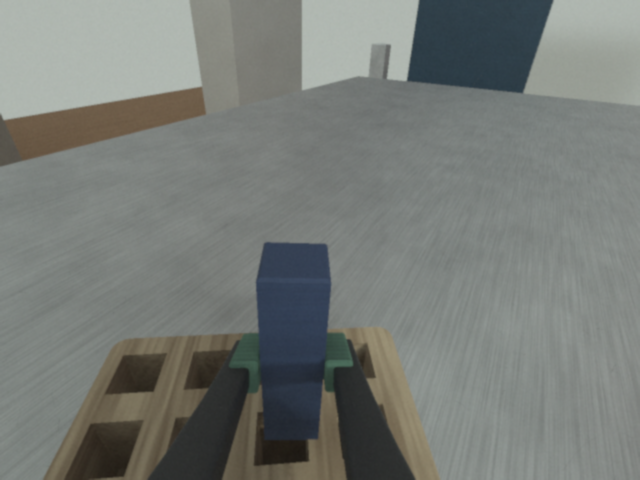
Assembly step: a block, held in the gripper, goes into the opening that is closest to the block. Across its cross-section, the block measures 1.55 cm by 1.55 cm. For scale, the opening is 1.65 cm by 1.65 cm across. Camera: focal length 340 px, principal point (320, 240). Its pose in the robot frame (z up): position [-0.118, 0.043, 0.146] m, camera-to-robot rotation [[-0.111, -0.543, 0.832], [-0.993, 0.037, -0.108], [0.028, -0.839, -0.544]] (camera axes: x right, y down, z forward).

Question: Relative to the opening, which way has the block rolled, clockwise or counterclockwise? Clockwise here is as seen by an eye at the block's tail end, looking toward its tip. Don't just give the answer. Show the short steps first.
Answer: Across its tip, its midline runs from (269, 415) to (314, 415)
Matched to the opening, that would run from (269, 417) to (314, 414)
So it's rolled about 3° clockwise
Answer: Clockwise
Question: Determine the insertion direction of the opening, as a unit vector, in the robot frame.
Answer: [0.00, 0.00, -1.00]
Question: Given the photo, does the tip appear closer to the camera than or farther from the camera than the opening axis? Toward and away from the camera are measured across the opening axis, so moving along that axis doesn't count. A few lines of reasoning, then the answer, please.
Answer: Tip at (292, 415), opening at (281, 435)
Gap along the axis ≈ 7.2 mm
Pushed straight in, it lands at (292, 428)
Its miss has a component of 5.9 px farther from the camera
Scale that way ≈ 3.16 px/mm
Offset = 5.9 / 3.16 = 1.9 mm
Answer: Farther
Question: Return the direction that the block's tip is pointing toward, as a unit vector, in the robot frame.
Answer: [-0.04, 0.03, -1.00]
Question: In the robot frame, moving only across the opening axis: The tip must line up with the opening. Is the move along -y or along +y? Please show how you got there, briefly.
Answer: Move right ≈ -3.6 mm, along [0.02, -1.00, 0.00]
Move farther from the camera ≈ -1.9 mm, along [1.00, 0.02, 0.00]
y: -3.6 × -1.0 + -1.9 × 0.02 = 3.6 mm
Answer: +y
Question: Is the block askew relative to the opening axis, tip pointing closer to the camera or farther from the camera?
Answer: Closer
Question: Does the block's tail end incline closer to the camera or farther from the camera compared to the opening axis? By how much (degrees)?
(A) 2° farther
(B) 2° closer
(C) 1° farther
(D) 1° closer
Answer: A
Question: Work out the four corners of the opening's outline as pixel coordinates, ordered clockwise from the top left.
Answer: (257, 412), (306, 408), (309, 461), (253, 466)
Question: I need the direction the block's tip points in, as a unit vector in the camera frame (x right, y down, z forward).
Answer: [-0.05, 0.86, 0.51]
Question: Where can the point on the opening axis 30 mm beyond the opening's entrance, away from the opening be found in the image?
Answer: (278, 376)
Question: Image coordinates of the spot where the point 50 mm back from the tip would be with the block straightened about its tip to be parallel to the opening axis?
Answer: (288, 295)
